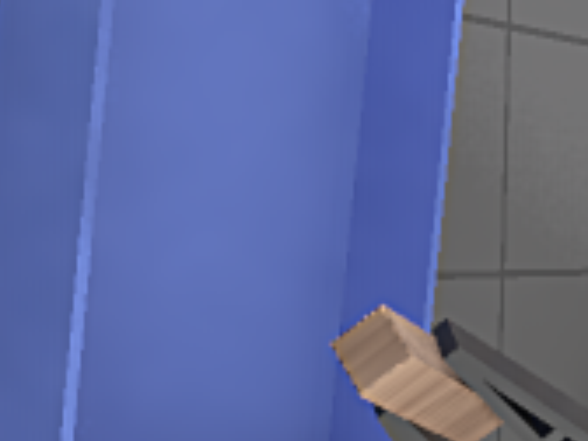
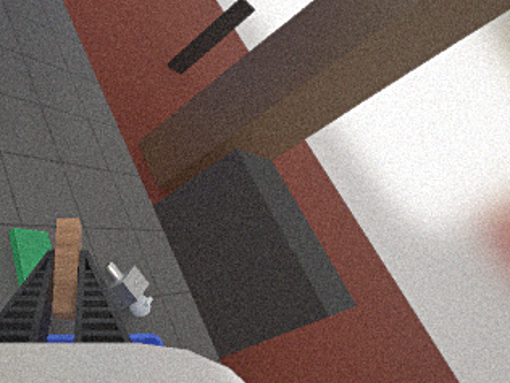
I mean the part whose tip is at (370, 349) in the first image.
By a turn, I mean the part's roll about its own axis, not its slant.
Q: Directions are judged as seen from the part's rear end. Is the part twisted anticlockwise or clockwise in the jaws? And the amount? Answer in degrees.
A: Anticlockwise, 5.8 deg
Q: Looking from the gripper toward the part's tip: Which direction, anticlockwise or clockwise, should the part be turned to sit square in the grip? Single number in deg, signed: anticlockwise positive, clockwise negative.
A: -5.8
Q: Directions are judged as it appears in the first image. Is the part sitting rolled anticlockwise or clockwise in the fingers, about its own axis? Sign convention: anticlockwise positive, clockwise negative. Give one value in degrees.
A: -5.8
